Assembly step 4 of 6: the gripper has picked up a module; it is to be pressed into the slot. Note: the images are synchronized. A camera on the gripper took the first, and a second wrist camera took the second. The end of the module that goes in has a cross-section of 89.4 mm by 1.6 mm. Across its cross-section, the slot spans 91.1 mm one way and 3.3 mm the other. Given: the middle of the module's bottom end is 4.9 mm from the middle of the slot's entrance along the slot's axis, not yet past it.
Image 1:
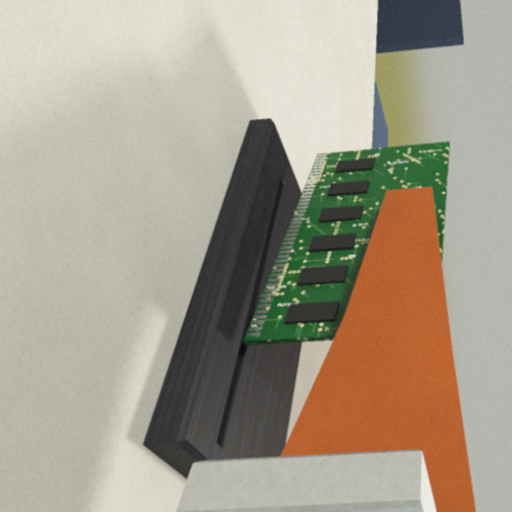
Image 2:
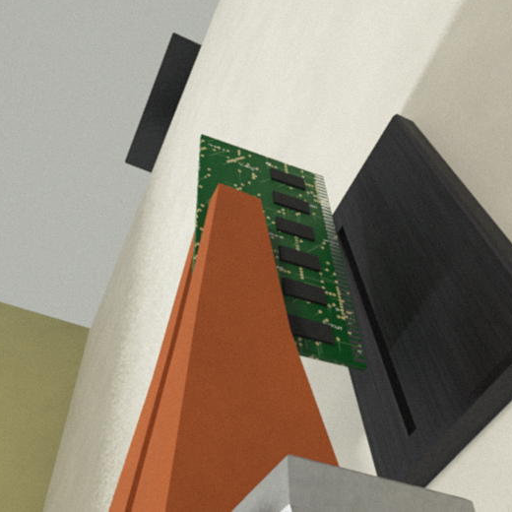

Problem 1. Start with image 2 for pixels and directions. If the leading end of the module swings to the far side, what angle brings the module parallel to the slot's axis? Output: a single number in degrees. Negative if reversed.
-1

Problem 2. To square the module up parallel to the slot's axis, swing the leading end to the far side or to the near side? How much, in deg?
Near side, 1°

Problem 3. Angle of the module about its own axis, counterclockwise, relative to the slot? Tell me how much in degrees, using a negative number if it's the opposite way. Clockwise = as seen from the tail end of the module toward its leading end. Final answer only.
-8

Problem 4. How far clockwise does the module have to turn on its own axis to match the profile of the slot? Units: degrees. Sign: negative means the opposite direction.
-8

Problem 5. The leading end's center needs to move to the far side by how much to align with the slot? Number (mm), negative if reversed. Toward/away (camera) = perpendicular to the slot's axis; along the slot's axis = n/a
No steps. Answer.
-19.1

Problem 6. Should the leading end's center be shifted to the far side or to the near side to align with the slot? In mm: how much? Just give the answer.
Near side, 19.1 mm

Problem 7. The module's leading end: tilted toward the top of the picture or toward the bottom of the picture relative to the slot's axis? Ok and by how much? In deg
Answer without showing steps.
Up, 3°
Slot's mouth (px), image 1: (257, 288)
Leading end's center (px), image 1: (287, 231)
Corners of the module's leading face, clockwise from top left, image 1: (315, 157), (317, 160), (247, 338), (245, 334)
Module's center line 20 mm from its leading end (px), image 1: (349, 226)
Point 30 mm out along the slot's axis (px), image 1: (360, 280)
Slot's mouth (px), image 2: (366, 307)
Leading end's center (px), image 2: (340, 256)
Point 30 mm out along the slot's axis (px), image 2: (276, 275)
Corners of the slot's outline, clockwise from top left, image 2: (341, 225), (414, 425), (406, 434), (337, 232)
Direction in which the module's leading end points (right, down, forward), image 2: [0.92, 0.27, 0.30]
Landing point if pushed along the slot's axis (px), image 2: (353, 261)
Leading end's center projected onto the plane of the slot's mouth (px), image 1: (272, 233)
